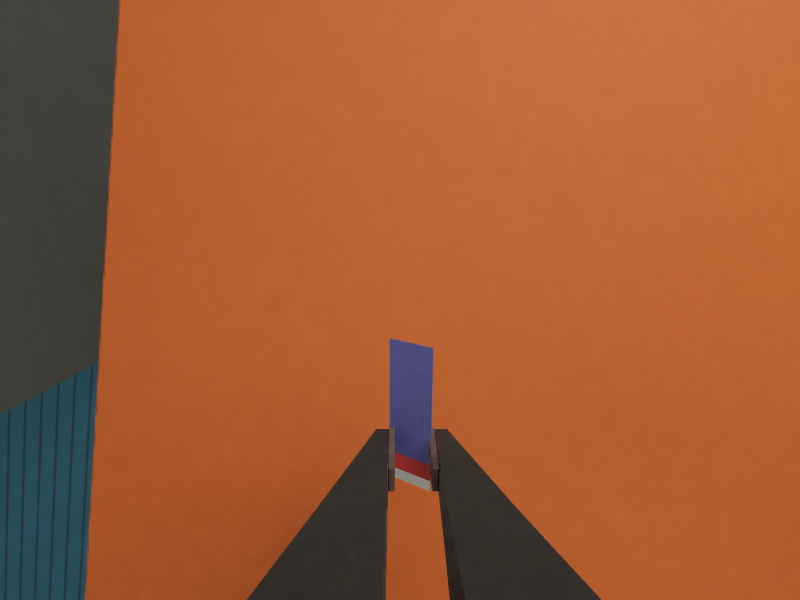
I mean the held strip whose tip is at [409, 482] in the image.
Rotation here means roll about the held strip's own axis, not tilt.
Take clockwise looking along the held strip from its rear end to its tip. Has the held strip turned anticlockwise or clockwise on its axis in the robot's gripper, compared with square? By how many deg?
32° clockwise
